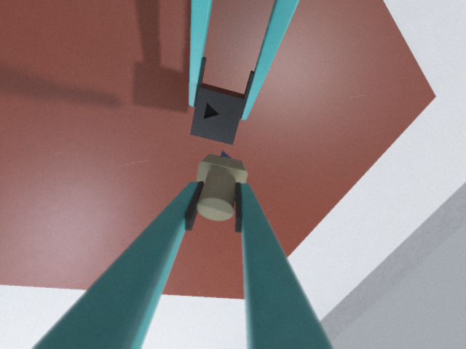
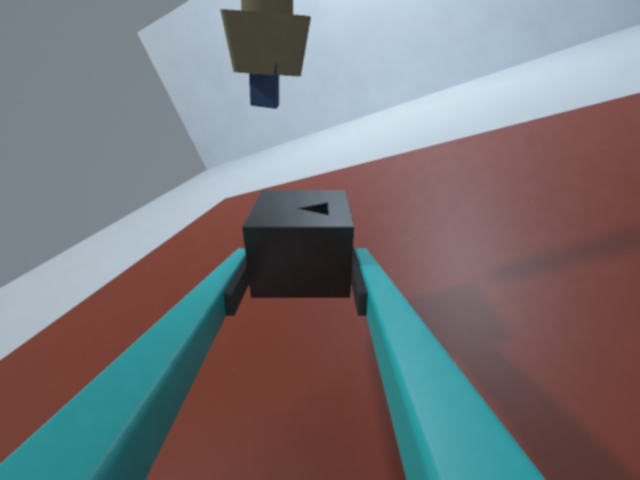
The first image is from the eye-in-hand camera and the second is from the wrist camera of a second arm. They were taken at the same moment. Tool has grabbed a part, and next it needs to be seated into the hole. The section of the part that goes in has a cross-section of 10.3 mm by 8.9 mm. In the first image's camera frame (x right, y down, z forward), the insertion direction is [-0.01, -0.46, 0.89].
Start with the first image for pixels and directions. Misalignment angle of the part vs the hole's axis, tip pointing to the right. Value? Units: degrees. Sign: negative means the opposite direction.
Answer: 3
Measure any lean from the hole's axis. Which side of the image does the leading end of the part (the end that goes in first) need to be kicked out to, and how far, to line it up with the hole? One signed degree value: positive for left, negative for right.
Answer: 3°
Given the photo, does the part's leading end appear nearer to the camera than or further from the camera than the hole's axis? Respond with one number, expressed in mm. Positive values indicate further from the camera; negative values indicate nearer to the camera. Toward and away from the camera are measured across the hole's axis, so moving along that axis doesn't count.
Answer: 18.9
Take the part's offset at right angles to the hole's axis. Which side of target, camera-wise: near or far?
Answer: Far.
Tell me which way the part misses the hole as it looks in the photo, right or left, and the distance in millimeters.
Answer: Right, 14.5 millimeters
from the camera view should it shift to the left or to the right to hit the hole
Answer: to the left
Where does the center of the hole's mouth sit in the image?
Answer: (209, 112)
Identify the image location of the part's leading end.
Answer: (225, 158)
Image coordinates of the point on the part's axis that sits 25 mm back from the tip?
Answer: (221, 177)
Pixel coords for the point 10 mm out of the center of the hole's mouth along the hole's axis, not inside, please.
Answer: (208, 115)
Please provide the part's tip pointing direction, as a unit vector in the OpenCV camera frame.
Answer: [0.04, -0.43, 0.90]
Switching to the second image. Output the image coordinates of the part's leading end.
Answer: (268, 107)
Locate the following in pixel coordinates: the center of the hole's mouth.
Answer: (317, 208)
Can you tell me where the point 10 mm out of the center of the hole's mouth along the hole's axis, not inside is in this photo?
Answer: (317, 176)
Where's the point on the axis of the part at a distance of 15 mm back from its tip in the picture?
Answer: (268, 52)
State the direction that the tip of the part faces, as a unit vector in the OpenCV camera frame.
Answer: [-0.06, 0.88, 0.47]
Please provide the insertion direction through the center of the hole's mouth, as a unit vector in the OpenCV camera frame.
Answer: [0.00, 0.89, 0.45]
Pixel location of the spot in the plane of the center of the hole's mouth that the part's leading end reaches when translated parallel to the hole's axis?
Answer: (274, 190)
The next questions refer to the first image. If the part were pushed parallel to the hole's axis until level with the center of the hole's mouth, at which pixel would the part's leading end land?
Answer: (226, 143)
